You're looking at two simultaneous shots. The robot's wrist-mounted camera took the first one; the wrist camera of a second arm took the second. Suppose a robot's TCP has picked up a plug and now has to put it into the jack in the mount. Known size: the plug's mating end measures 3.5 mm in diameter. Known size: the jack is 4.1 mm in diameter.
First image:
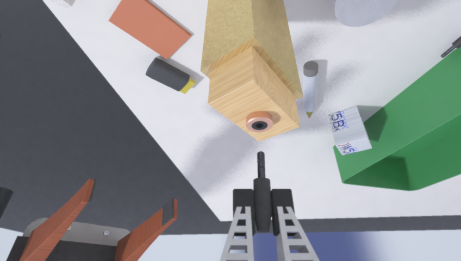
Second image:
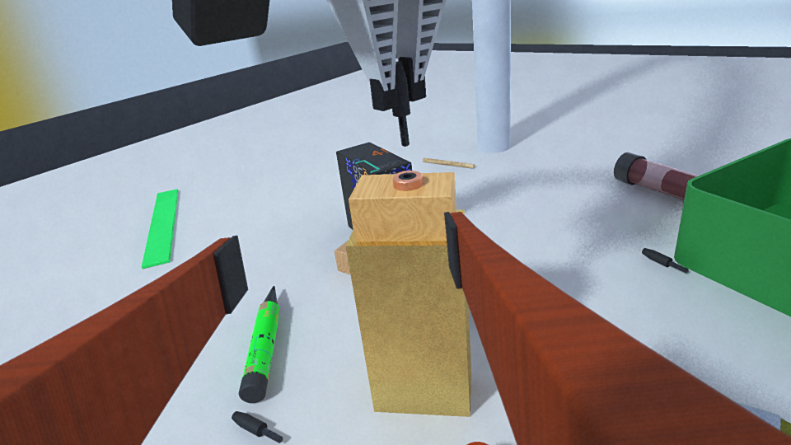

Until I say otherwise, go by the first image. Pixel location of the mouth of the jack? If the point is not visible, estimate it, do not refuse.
(259, 125)
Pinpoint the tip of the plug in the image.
(260, 152)
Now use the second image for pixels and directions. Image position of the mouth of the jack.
(407, 176)
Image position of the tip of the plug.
(405, 145)
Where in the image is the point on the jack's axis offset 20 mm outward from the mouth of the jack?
(403, 133)
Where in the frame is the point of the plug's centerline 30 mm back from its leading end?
(396, 75)
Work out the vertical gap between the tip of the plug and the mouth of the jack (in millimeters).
14.6 mm
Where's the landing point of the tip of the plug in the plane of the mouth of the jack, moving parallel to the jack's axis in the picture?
(408, 176)
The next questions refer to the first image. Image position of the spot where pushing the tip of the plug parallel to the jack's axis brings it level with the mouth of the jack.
(259, 126)
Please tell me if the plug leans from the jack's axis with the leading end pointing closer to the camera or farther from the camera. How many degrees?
0°
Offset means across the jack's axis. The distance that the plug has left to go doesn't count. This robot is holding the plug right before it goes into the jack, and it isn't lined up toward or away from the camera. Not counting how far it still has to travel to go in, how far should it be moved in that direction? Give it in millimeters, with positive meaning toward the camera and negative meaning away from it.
+1.0 mm
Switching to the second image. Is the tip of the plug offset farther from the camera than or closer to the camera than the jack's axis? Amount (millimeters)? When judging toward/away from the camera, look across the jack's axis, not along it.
closer, 0.9 mm
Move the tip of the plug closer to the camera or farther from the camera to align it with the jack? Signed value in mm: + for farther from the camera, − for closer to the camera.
+0.9
